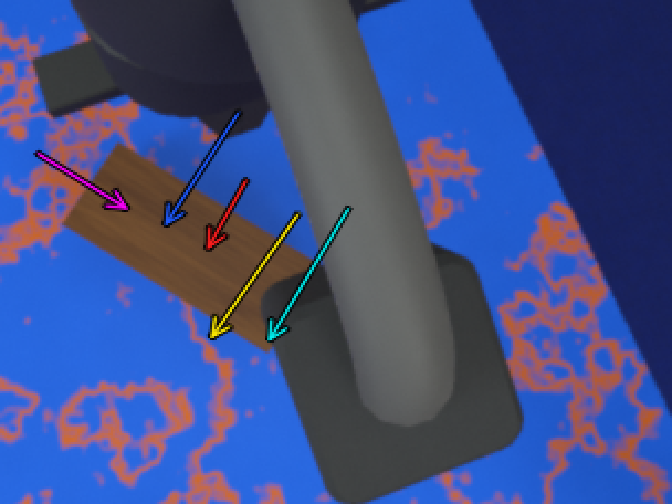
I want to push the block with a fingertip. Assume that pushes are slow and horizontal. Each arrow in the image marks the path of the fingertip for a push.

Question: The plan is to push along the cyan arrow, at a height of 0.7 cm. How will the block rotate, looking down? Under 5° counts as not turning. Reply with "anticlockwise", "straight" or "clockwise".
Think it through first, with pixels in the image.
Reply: The push goes from (348, 208) to (269, 339).
In the image, it goes mostly down.
The center of mass is at (193, 248).
The push's line passes right of the center of mass.
Pushing down, right of the center of mass, turns it clockwise.
Answer: clockwise
